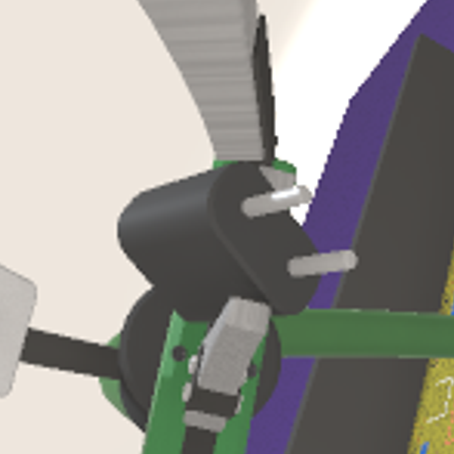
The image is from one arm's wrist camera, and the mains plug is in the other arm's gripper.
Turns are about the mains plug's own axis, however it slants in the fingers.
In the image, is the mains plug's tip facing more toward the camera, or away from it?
toward
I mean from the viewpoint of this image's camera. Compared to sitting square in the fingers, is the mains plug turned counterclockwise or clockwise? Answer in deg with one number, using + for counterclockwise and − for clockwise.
-23.0
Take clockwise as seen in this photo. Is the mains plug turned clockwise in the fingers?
yes
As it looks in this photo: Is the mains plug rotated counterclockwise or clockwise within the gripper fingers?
clockwise
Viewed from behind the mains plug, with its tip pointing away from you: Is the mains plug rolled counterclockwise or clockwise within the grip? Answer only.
counterclockwise
